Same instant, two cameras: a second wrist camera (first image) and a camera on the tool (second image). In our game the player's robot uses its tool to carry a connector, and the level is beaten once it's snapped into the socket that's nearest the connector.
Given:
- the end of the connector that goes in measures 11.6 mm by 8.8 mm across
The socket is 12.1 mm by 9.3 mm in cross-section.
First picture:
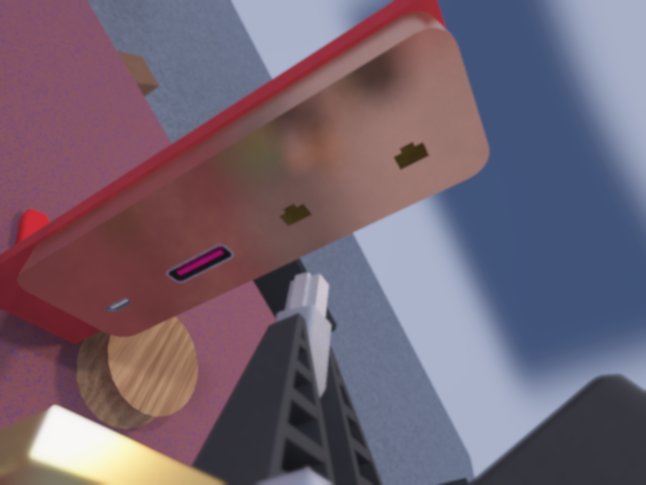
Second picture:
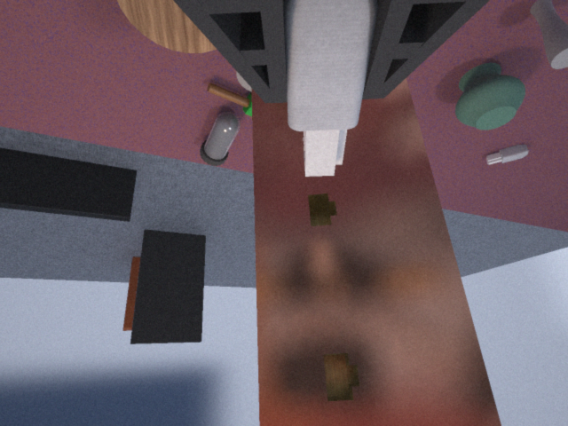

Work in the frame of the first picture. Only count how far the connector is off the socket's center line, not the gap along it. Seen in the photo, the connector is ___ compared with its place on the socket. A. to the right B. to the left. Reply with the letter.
A
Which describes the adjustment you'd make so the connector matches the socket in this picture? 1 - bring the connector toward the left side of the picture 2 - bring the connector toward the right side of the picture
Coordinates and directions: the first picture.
1
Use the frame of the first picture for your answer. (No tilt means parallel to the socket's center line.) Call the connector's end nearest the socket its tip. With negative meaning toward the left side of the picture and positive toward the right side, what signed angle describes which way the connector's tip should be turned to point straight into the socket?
-11°
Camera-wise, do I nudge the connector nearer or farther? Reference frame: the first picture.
farther
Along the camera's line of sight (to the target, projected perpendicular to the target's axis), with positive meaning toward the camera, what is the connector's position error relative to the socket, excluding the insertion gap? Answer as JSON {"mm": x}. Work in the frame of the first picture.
{"mm": 1.6}
